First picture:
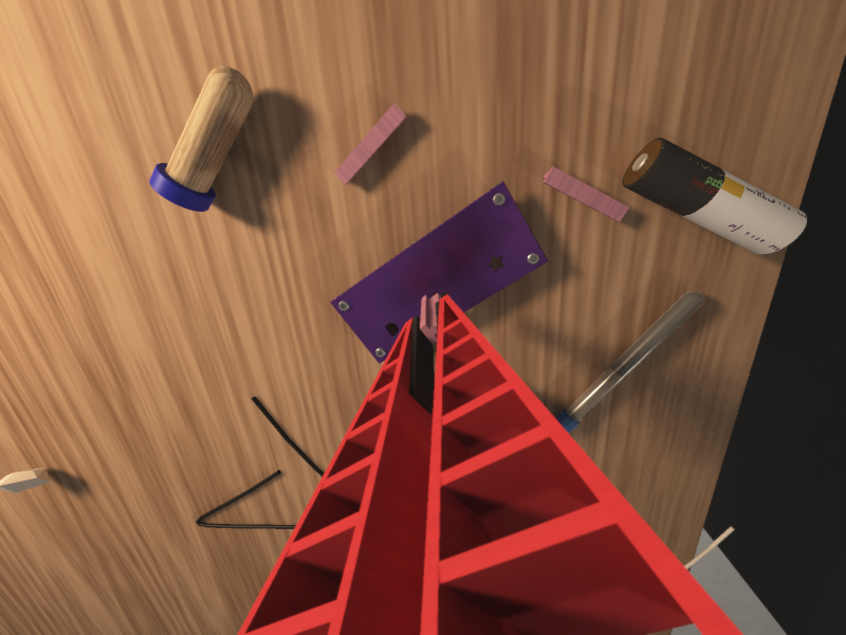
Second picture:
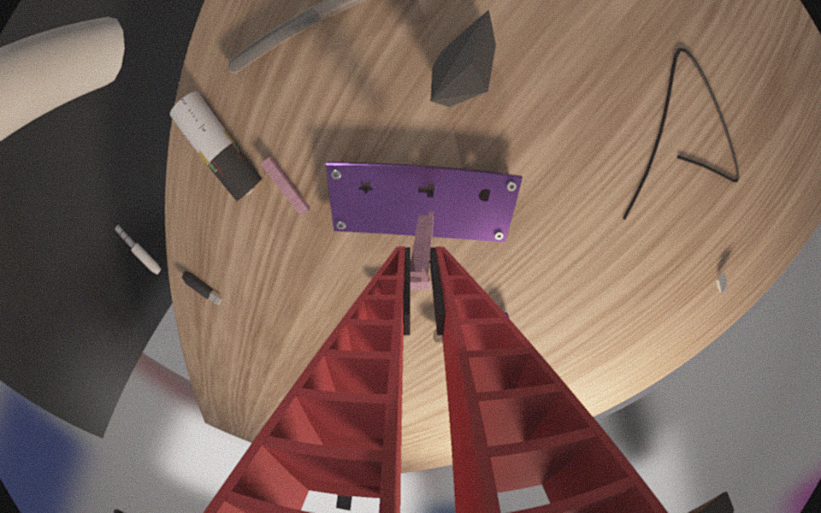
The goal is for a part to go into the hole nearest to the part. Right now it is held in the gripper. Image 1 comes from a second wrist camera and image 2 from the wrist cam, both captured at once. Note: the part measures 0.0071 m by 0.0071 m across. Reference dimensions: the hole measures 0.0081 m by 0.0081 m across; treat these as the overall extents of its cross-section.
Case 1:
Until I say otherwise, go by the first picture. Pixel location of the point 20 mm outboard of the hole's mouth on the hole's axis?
(440, 311)
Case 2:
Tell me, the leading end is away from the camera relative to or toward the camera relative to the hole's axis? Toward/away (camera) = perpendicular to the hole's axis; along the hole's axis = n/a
Toward
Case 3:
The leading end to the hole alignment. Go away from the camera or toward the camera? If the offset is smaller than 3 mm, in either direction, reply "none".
Away
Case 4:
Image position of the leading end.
(432, 299)
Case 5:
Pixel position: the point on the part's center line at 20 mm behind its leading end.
(433, 312)
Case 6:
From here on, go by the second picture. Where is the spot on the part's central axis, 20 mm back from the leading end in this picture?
(422, 242)
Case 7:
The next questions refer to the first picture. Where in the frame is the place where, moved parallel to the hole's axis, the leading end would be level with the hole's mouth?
(434, 289)
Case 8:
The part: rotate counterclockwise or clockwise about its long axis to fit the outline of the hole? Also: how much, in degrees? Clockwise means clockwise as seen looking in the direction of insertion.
3° clockwise
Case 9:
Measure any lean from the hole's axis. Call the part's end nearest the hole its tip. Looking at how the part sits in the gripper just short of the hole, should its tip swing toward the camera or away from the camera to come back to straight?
Its tip should swing 2° toward the camera.
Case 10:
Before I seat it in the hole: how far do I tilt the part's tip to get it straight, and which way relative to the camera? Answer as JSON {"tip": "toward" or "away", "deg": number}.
{"tip": "toward", "deg": 2}
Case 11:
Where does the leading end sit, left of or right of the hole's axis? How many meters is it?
0.0040 m left
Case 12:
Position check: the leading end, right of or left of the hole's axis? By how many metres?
0.0040 m left
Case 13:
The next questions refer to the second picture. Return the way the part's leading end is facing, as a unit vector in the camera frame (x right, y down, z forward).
[0.11, -0.63, 0.77]
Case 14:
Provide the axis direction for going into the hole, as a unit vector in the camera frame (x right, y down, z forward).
[0.05, -0.64, 0.77]
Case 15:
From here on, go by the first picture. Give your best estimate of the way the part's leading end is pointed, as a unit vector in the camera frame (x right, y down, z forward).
[0.01, -0.31, 0.95]
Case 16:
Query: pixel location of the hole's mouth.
(441, 298)
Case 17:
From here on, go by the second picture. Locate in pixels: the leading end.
(426, 217)
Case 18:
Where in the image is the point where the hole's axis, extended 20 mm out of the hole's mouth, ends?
(426, 209)
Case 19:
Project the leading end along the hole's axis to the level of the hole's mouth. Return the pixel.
(426, 200)
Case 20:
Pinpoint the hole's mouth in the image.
(426, 190)
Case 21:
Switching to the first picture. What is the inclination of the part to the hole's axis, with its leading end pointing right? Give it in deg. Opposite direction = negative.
-3
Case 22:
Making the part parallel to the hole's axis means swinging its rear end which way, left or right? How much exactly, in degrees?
3° left
